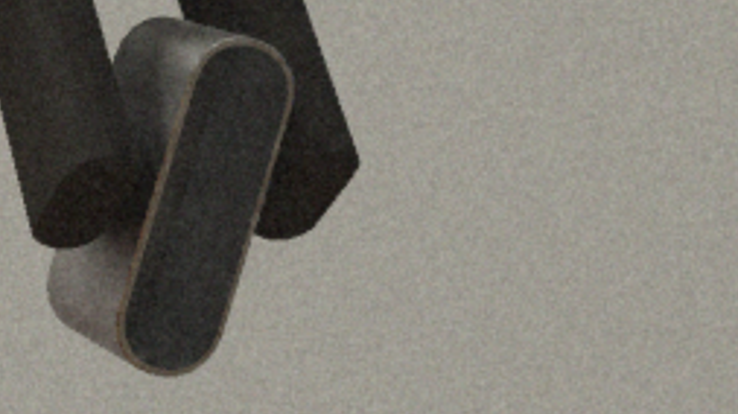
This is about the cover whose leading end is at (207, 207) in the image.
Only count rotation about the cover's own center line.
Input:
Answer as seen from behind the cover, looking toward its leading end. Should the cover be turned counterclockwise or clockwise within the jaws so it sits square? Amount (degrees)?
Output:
16° clockwise

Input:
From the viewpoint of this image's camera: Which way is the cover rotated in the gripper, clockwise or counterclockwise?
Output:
Clockwise

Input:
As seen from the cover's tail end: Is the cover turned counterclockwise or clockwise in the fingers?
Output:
Counterclockwise
